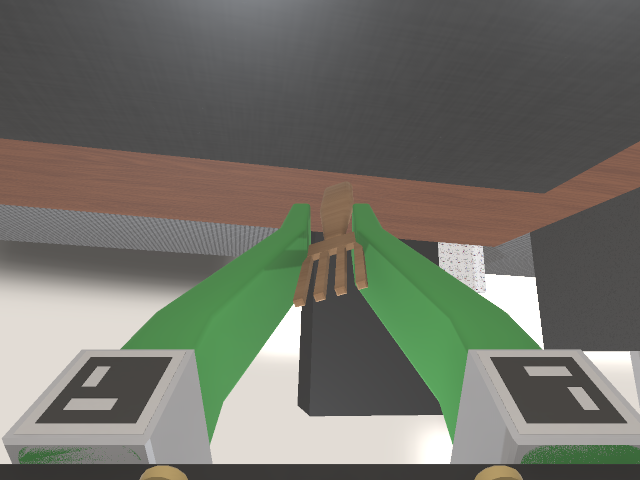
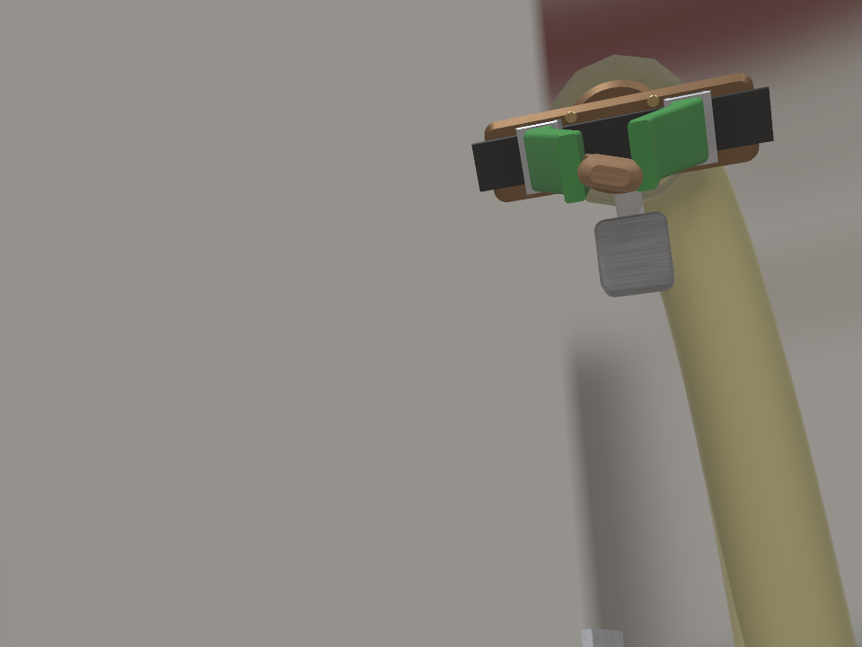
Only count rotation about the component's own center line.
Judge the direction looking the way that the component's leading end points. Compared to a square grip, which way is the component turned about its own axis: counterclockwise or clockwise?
Counterclockwise
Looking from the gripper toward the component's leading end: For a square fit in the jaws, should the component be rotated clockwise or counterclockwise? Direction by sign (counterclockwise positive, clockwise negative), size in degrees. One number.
-18.7
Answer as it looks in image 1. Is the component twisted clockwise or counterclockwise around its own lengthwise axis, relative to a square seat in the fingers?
Counterclockwise
